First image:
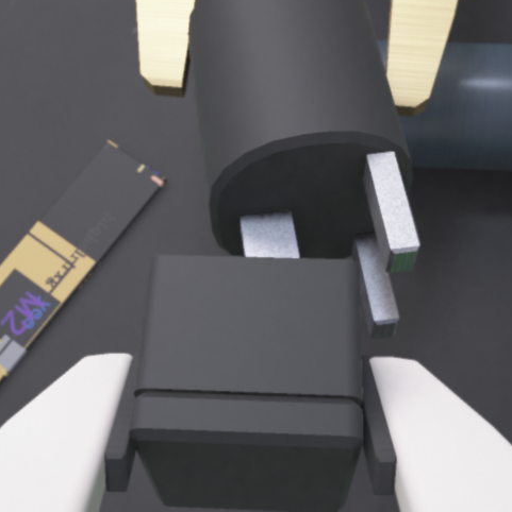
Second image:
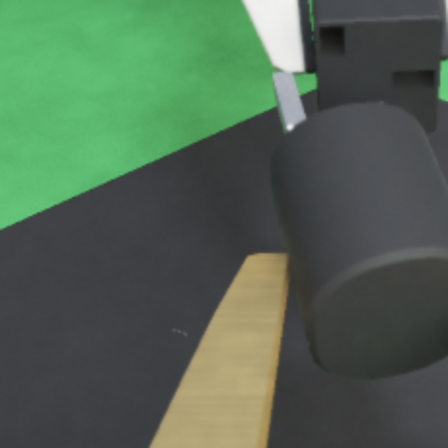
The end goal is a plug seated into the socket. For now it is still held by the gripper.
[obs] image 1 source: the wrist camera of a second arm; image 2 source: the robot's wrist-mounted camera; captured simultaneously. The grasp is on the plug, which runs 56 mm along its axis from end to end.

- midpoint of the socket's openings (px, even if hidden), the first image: (256, 312)
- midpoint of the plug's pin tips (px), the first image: (330, 307)
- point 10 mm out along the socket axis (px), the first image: (259, 251)
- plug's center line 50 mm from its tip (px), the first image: (281, 61)
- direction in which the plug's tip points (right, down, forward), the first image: [0.13, 0.84, -0.52]
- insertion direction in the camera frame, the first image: [-0.05, 0.86, -0.51]
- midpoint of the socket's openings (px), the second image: (378, 81)
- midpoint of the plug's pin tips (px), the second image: (330, 115)
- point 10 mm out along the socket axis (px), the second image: (382, 112)
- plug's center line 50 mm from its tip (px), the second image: (389, 295)
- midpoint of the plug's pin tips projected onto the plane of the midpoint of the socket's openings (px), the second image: (329, 103)
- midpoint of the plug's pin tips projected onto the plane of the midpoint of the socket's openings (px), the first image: (330, 330)
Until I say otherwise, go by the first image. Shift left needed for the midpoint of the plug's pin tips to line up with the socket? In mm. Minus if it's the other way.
10.7
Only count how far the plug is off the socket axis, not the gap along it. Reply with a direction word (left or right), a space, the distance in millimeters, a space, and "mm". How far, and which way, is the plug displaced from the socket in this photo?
right 10.7 mm
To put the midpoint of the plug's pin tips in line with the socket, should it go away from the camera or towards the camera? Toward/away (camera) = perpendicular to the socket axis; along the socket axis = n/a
towards
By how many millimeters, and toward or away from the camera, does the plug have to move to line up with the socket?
5.5 mm toward the camera.
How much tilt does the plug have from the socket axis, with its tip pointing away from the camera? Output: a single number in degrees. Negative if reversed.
-0.3
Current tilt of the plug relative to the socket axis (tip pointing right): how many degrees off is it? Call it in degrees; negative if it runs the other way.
10.2
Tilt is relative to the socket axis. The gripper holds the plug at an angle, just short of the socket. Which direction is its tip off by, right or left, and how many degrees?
Right, 10.2 degrees
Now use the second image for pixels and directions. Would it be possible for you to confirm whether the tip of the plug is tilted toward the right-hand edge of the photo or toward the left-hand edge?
It is tilted toward the left-hand edge.
